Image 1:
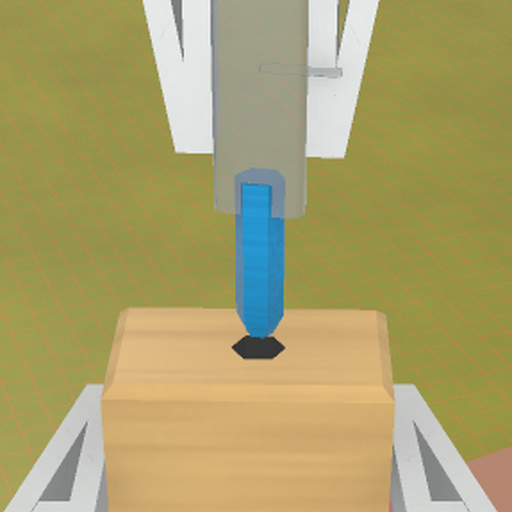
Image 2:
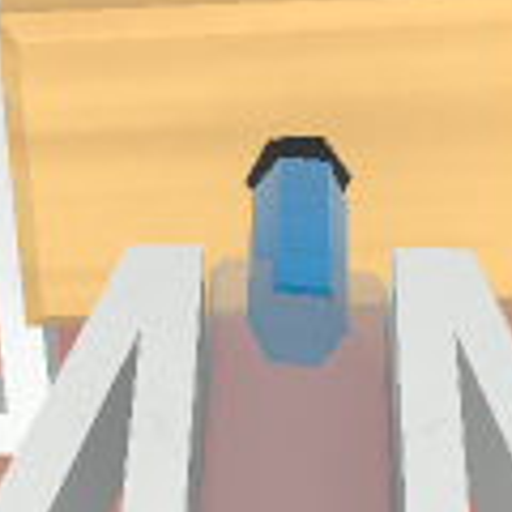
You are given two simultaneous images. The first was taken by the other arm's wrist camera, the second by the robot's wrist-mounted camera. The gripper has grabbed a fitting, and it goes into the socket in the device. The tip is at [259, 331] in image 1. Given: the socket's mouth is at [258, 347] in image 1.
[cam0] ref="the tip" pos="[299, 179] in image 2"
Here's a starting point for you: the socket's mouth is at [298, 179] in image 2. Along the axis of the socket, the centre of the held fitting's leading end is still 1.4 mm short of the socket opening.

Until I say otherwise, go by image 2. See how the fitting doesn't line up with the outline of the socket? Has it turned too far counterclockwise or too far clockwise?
clockwise
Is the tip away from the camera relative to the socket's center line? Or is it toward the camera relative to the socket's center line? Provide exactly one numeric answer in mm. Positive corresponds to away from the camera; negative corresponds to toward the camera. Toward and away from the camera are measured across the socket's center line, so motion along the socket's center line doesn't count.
-0.6
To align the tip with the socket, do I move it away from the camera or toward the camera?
away
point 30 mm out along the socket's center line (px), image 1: [258, 27]
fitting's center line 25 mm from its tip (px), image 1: [259, 68]
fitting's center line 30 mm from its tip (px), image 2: [295, 493]
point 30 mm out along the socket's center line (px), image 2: [294, 489]
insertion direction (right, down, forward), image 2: [0.00, -0.46, 0.89]
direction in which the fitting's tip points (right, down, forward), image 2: [0.00, -0.46, 0.89]
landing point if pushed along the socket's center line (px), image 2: [299, 168]
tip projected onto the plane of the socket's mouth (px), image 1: [259, 344]
